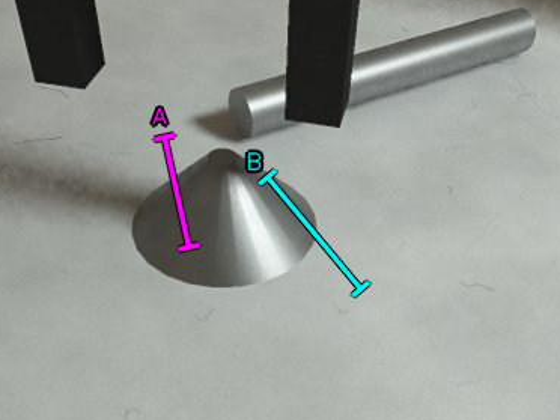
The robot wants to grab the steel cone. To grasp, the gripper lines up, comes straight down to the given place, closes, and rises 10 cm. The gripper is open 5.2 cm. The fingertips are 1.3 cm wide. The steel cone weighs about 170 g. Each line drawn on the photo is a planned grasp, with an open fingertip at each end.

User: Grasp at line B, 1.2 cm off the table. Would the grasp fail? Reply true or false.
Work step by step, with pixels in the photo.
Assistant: Open fingertips: (267, 177) and (360, 288)
Way in: a finger hits the steel cone at (246, 160).
Answer: true
